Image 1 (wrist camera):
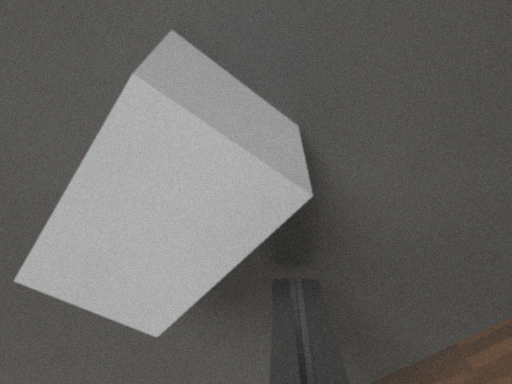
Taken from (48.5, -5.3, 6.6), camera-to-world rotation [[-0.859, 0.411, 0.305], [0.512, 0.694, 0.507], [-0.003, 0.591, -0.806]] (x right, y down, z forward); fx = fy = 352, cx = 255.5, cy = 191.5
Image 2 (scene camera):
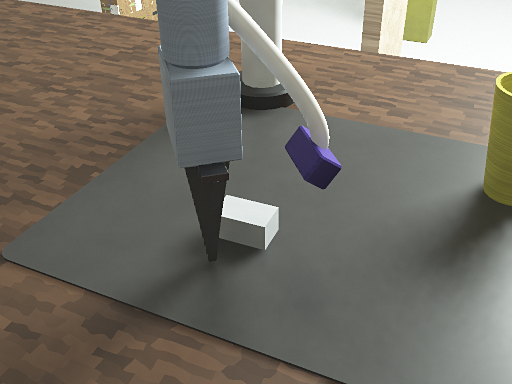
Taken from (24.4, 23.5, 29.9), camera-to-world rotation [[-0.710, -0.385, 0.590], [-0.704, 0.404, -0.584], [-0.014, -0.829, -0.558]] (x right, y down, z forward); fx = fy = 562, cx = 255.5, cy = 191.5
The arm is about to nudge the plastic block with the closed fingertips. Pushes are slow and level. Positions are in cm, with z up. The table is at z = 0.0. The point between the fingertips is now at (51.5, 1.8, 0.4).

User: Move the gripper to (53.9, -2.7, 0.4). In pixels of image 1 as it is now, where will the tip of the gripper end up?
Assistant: (112, 206)

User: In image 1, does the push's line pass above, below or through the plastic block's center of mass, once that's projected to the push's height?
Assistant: Below it

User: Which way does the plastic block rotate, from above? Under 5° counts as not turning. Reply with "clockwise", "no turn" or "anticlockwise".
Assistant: clockwise
